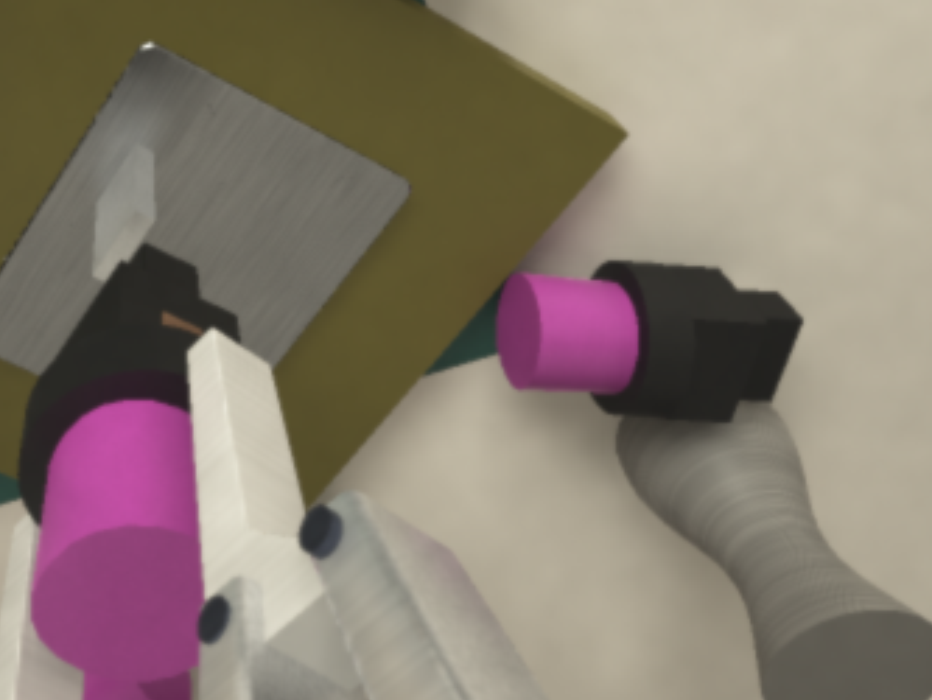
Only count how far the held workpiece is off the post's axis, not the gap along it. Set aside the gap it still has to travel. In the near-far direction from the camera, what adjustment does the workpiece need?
Move it farther from the camera.

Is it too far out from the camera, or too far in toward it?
Too far in toward the camera, 3.9 mm.

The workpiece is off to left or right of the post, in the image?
Right

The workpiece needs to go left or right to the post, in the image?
Left

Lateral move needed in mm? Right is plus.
-2.7 mm

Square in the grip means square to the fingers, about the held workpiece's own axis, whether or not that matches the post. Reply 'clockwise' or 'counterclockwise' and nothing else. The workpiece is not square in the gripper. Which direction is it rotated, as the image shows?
counterclockwise

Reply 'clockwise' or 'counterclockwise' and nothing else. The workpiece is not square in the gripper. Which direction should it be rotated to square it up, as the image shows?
clockwise
